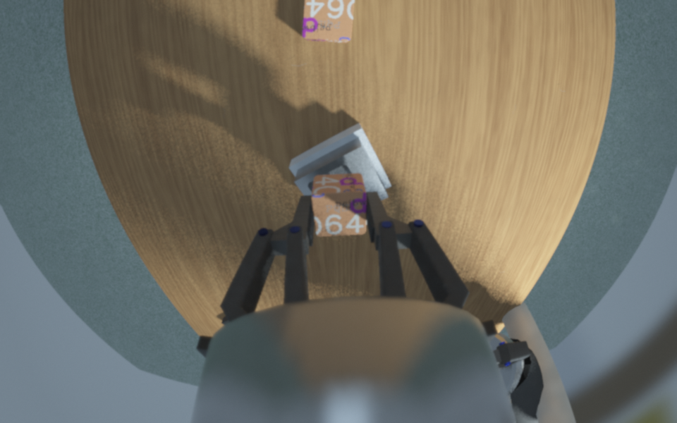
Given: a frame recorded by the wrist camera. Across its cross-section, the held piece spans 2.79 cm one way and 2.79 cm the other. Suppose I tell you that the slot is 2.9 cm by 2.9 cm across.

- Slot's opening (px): (336, 191)
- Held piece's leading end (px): (339, 194)
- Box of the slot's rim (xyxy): [306, 163, 366, 216]
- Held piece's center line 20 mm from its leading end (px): (339, 214)
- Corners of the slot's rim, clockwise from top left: (306, 184), (346, 163), (366, 198), (328, 216)
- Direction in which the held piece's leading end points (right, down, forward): [-0.02, -0.57, 0.82]
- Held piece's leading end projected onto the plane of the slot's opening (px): (338, 184)
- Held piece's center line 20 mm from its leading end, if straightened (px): (340, 214)

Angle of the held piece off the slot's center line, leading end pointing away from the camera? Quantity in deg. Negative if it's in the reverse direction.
0

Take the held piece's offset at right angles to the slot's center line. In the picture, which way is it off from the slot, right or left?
right

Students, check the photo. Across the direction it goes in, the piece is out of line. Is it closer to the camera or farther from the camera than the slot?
Closer

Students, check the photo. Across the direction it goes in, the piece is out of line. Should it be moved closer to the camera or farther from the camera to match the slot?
Farther

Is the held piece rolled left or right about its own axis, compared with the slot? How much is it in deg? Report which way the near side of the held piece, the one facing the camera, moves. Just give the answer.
Right, 26 degrees

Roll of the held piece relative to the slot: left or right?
Right
